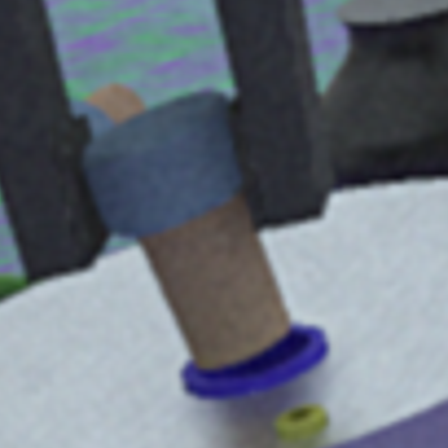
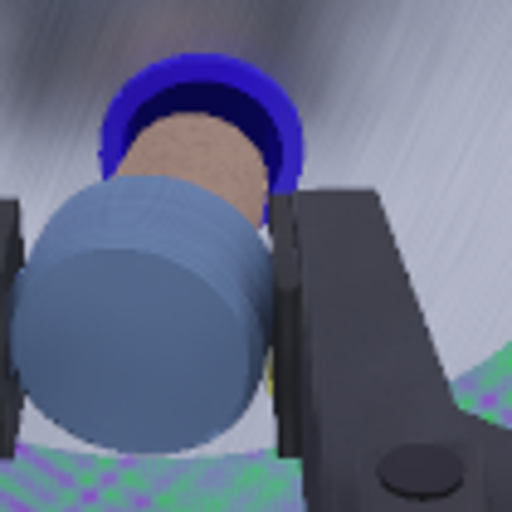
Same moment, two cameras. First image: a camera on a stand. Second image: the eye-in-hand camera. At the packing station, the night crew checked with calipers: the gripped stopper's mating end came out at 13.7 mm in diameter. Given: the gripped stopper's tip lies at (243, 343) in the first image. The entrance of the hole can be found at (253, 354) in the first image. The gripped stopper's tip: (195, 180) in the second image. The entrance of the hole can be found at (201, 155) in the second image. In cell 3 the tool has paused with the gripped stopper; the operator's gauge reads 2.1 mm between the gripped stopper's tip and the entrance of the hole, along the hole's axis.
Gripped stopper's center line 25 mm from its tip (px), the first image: (164, 151)
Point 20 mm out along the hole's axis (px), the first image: (214, 195)
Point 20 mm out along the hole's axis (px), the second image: (200, 267)
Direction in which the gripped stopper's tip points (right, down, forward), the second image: [0.17, -0.31, 0.94]
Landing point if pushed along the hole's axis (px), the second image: (195, 169)
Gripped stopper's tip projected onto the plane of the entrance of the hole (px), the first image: (247, 359)
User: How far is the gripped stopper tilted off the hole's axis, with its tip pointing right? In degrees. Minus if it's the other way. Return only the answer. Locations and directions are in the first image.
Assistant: +9
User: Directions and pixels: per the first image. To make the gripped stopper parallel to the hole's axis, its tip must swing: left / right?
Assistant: Left
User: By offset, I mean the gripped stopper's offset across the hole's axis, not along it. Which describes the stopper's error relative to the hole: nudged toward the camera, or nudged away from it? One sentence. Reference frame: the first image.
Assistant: It's nudged toward the camera.
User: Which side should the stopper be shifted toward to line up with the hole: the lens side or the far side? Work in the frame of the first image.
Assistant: the far side
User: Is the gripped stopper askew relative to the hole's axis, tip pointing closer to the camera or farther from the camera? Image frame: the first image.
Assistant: Closer
